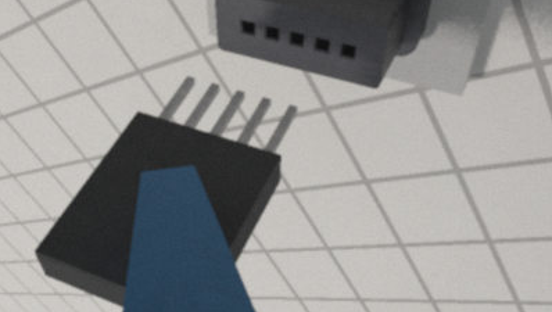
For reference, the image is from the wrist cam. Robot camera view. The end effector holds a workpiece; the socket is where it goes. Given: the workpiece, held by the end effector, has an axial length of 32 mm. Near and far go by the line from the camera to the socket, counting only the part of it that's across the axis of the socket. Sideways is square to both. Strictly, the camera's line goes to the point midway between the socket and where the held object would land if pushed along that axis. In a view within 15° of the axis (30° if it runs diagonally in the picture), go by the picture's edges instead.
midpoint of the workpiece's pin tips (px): [241, 93]
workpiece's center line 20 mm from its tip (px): [166, 210]
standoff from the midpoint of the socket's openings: 11.1 mm
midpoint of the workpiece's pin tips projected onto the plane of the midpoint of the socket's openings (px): [276, 43]
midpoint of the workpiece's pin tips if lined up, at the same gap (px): [261, 91]

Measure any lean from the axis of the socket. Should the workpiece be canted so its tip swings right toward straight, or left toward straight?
Right

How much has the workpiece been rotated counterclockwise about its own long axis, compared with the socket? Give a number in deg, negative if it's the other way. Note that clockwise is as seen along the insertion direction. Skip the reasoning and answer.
-1

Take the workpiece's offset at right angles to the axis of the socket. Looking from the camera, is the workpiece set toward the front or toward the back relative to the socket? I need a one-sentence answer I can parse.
It is set toward the back.

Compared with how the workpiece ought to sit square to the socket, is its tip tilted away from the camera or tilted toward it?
Toward it

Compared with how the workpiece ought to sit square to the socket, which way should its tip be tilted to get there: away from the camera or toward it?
Away from the camera
